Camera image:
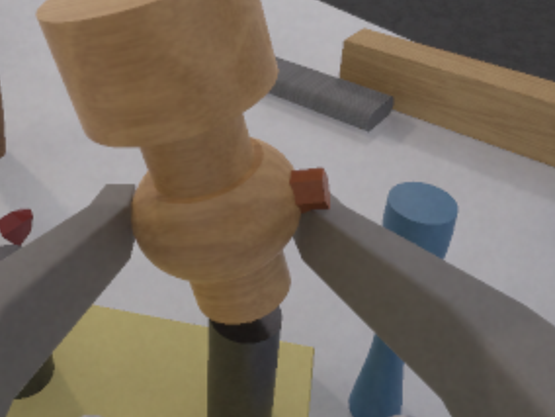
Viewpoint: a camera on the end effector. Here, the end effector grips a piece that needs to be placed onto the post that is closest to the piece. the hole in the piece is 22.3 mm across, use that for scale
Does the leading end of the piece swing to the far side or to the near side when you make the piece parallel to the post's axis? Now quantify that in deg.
3° to the far side
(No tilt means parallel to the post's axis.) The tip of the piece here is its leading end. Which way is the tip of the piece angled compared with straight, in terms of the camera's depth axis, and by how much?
Toward the camera, 3°
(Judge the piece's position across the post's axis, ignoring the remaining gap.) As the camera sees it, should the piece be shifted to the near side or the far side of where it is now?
the near side
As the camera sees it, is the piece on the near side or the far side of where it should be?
the far side
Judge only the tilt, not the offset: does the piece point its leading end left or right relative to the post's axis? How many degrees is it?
17° right
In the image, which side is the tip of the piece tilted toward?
Right
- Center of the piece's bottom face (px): (243, 287)
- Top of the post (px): (245, 313)
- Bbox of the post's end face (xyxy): [208, 286, 282, 343]
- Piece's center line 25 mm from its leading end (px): (220, 217)
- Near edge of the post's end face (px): (243, 343)
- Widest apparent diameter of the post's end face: 74 px
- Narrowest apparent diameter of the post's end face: 57 px
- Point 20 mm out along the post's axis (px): (248, 262)
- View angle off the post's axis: 42°
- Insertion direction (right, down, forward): [0.00, 0.86, 0.50]
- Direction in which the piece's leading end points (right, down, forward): [0.28, 0.87, 0.41]
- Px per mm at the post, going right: 3.5
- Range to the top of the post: 19.2 cm
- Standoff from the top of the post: 8.7 mm
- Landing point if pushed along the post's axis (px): (242, 308)
